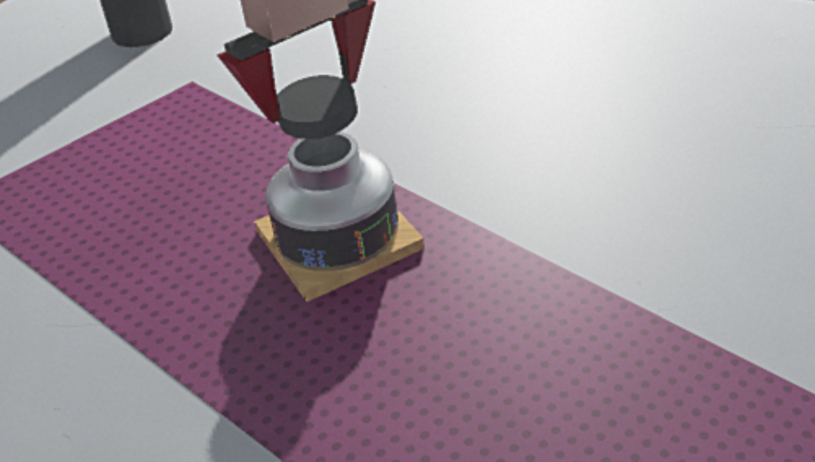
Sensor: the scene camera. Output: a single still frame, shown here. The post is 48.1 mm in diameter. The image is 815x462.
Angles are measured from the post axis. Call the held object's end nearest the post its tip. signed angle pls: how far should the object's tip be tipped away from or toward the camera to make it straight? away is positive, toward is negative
-3°

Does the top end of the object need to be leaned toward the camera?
No
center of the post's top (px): (322,149)
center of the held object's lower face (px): (318,115)
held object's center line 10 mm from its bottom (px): (315,103)
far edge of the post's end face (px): (319,131)
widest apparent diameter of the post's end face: 69 px
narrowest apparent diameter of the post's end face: 37 px
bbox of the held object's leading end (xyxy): [278, 92, 358, 139]
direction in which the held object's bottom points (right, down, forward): [0.04, 0.79, 0.61]
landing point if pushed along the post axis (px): (324,149)
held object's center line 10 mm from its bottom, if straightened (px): (316,102)
